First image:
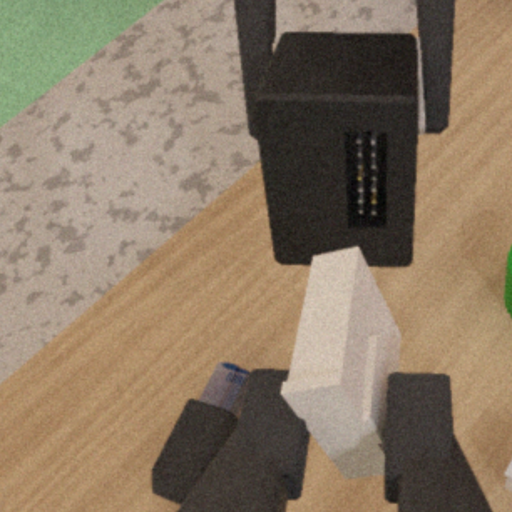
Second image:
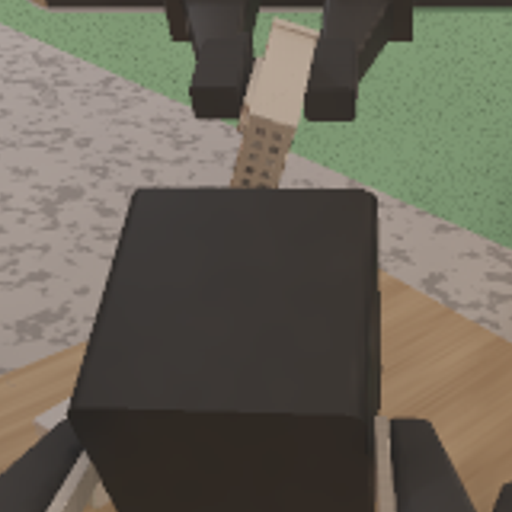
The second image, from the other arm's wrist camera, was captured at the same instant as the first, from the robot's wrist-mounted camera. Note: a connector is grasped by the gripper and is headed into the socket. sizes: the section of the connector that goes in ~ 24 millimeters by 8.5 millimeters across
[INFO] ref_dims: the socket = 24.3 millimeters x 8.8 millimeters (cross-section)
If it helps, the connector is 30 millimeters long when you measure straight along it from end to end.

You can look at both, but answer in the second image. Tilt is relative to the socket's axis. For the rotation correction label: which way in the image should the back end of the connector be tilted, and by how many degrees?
Left, 2°

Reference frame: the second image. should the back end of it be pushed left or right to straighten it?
left

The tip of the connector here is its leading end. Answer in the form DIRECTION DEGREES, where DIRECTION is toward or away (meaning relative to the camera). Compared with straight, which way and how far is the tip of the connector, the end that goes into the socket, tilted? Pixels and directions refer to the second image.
toward 3

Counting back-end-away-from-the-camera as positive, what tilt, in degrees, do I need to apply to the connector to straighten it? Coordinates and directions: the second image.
-3 degrees

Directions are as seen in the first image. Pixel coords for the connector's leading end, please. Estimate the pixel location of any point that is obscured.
(359,296)

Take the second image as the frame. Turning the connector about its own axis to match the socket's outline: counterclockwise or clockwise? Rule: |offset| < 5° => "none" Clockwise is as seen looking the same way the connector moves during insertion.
clockwise

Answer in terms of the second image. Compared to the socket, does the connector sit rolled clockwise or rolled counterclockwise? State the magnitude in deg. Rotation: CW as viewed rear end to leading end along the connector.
counterclockwise, 19°

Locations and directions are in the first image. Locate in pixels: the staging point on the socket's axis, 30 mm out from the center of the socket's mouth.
(357,271)

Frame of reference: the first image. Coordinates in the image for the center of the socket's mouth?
(366,182)

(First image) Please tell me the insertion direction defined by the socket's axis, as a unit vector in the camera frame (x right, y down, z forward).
[0.03, -0.64, 0.77]

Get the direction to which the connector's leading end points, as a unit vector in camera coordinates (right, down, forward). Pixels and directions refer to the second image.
[-0.09, 0.72, -0.68]

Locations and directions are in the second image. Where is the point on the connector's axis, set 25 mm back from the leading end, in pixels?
(277,91)

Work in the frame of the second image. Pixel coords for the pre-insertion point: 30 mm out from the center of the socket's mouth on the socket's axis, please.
(254,144)

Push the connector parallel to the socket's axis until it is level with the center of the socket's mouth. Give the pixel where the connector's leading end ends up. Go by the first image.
(367,206)

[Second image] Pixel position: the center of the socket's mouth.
(229,276)

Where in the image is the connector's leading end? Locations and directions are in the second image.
(257,172)

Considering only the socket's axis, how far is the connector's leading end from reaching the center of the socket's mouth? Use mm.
29.7 mm

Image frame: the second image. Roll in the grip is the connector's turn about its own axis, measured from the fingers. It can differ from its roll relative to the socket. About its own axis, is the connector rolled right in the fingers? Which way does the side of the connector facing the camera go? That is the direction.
yes

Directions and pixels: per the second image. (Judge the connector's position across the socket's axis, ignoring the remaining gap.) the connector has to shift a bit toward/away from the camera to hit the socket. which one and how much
toward, 6.1 mm

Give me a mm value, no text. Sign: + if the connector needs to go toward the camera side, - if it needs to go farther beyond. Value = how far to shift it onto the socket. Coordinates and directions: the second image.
6.1

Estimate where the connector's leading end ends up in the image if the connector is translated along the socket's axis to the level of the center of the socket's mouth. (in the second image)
(234,302)

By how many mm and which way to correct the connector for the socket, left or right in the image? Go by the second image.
1.4 mm left

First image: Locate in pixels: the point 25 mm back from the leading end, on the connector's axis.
(346,409)
